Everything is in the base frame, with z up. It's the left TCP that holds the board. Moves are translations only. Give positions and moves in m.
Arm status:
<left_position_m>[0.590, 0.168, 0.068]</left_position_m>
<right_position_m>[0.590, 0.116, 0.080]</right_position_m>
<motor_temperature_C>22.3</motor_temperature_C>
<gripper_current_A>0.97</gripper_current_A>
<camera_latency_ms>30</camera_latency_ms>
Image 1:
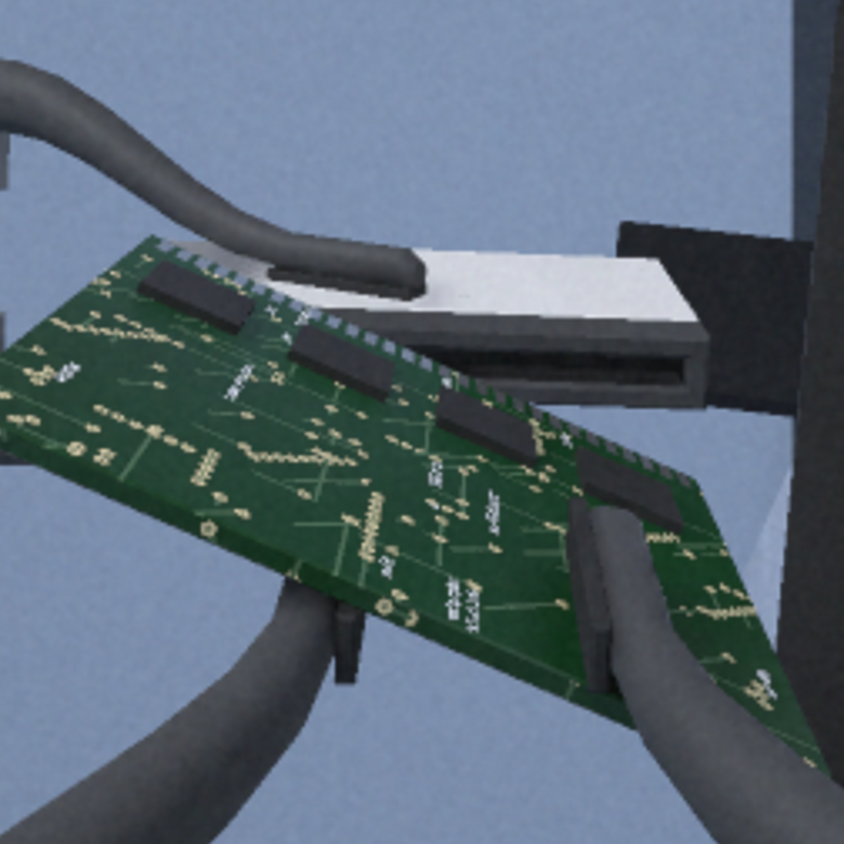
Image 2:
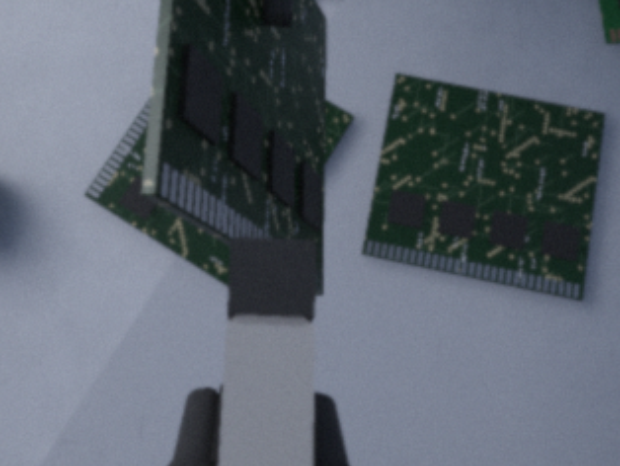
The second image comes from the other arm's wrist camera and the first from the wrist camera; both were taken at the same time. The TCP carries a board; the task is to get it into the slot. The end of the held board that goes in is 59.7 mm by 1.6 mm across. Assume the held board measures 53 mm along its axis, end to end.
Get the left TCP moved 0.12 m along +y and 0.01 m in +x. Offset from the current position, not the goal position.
[0.010, 0.120, 0.000]
